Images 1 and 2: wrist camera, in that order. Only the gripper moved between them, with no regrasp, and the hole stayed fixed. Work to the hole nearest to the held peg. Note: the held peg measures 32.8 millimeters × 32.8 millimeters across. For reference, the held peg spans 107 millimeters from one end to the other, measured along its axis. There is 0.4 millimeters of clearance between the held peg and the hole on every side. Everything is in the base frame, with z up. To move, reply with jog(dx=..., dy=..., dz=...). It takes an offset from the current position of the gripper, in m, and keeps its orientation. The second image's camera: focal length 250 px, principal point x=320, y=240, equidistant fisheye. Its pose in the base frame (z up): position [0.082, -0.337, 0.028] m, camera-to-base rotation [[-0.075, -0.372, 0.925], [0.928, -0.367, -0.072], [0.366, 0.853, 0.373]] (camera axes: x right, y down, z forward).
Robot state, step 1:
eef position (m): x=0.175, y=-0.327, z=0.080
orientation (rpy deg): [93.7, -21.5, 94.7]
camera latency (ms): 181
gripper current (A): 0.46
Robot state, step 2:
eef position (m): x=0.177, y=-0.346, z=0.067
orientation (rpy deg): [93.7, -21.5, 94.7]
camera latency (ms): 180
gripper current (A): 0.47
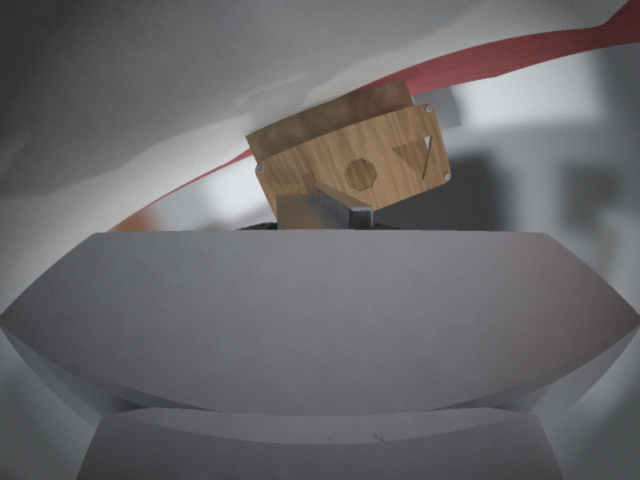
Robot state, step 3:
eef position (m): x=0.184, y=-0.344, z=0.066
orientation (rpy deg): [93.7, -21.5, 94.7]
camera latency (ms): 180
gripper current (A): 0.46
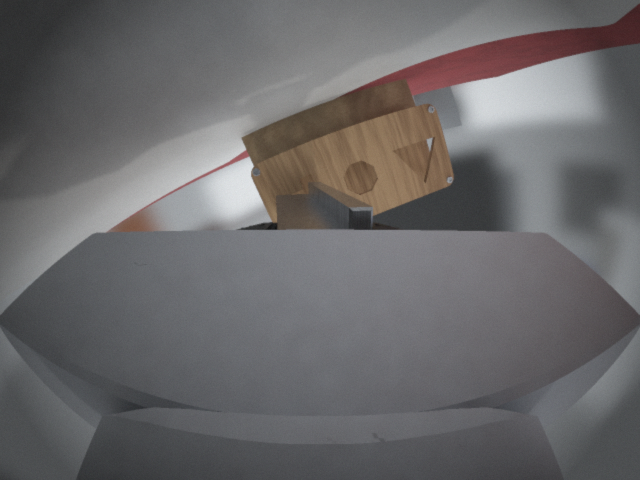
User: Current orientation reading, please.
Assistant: [93.7, -21.5, 94.7]
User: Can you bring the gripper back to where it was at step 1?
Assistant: jog(dx=-0.009, dy=0.017, dz=0.014)
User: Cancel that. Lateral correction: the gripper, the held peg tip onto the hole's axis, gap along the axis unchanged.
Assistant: jog(dx=0.000, dy=0.000, dz=0.000)
